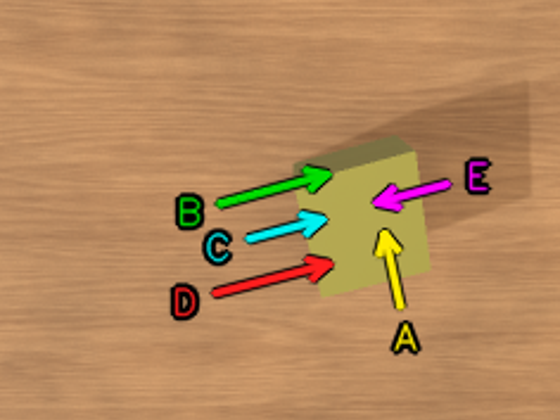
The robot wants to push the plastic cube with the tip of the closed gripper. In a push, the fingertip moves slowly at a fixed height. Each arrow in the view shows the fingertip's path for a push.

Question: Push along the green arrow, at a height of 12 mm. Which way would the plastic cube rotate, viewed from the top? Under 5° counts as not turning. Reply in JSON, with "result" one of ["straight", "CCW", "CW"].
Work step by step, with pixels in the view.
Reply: The push goes from (219, 203) to (327, 174).
In the view, it goes mostly right.
The center of mass is at (359, 215). Projected to the push's height, it's at (356, 209).
The push's line passes above the center of mass.
Pushing right, above the center of mass, turns it clockwise.
Answer: {"result": "CW"}
